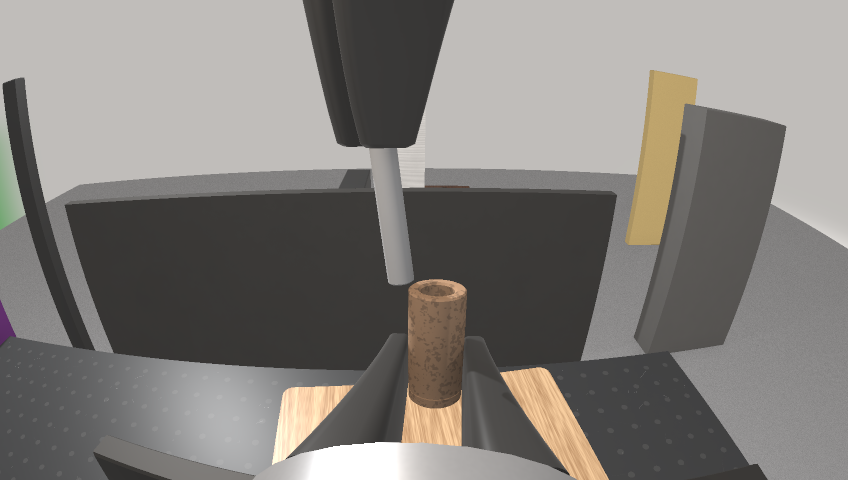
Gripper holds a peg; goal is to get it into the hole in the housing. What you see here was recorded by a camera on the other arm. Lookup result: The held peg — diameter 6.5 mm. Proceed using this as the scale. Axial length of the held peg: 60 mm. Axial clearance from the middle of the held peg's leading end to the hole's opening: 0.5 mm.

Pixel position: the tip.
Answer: x=401, y=281
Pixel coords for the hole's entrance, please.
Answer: x=437, y=288
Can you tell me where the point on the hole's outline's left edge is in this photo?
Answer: x=420, y=288
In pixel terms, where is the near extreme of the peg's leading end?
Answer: x=400, y=285
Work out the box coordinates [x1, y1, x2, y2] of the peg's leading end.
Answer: [388, 277, 414, 286]
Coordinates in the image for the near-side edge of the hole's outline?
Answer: x=438, y=295
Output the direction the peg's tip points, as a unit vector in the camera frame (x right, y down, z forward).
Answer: [0.12, 0.96, 0.24]
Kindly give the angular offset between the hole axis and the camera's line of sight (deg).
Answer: 69°
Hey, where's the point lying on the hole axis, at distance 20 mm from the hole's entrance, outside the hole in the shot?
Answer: x=439, y=207
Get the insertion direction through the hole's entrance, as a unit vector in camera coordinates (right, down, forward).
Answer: [-0.02, 0.97, 0.26]
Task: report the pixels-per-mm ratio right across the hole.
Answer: 4.1
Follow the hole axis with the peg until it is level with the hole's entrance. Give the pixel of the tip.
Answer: x=401, y=283
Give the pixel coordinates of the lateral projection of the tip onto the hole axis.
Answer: x=437, y=286
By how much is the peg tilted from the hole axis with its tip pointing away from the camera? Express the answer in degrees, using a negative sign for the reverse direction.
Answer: -1
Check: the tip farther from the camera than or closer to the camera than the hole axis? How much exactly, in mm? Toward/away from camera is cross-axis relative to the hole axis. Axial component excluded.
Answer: Farther, 3.4 mm
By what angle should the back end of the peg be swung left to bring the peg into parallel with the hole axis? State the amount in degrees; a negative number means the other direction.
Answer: -8
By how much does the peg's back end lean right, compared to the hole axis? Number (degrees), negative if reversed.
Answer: -8
